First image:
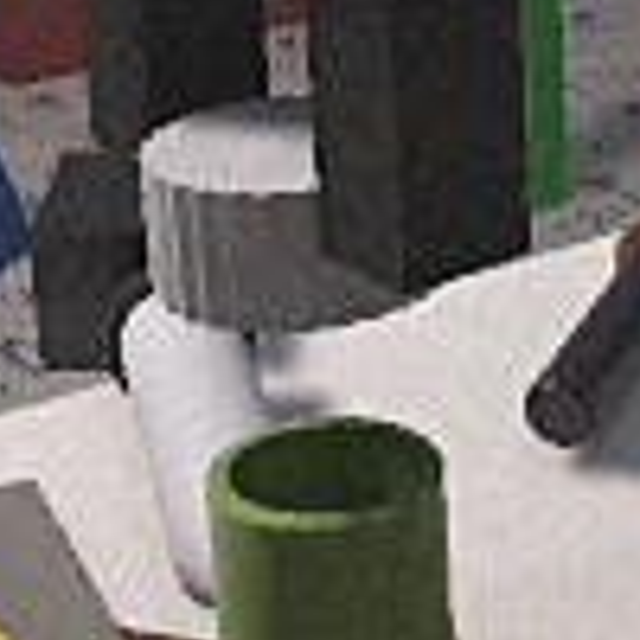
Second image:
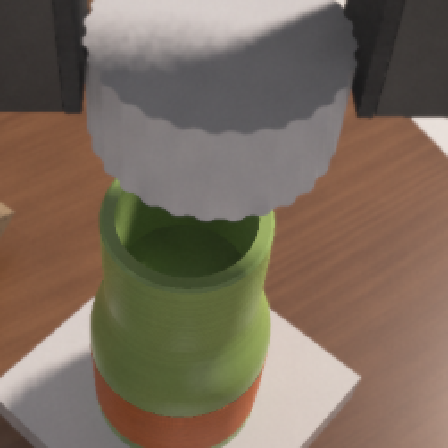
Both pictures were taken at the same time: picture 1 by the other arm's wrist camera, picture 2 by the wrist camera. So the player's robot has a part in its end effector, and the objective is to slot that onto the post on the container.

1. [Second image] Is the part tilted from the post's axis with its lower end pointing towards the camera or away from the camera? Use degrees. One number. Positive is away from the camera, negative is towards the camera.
-1

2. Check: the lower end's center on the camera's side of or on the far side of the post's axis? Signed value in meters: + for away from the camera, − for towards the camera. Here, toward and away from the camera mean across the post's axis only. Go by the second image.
-0.0004
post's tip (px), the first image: (324, 467)
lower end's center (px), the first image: (302, 273)
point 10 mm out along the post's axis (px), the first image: (318, 383)
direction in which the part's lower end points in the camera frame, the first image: [0.07, 0.96, 0.27]
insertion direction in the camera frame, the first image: [0.05, 0.96, 0.27]
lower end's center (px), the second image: (213, 120)
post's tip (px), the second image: (187, 216)
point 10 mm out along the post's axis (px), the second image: (189, 174)
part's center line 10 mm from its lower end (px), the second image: (218, 64)
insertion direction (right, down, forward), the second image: [0.02, 0.64, 0.77]
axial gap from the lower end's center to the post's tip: 0.0218 m
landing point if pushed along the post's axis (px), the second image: (205, 219)
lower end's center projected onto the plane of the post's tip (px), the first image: (315, 457)
